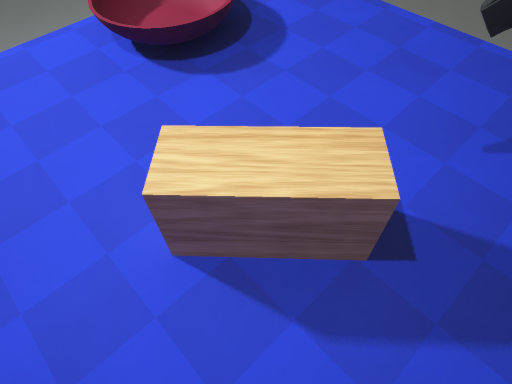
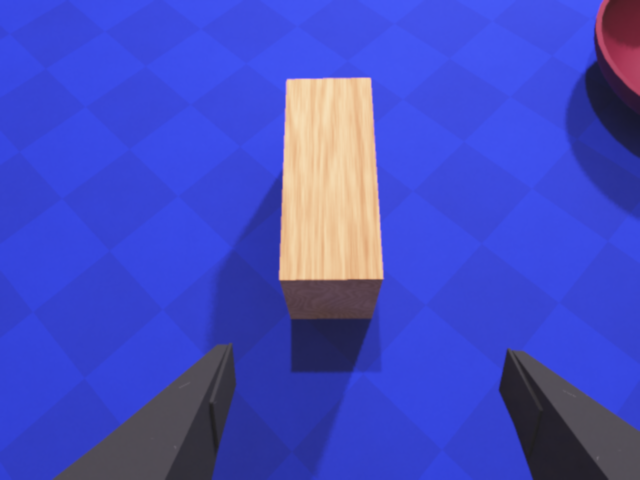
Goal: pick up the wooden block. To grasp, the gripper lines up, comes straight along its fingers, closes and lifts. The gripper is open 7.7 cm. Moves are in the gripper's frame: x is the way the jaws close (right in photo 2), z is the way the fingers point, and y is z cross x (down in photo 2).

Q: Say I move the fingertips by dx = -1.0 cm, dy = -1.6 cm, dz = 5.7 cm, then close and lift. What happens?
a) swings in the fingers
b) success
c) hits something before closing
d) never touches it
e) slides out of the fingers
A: d

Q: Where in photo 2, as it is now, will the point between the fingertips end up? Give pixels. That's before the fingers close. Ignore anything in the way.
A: (334, 233)
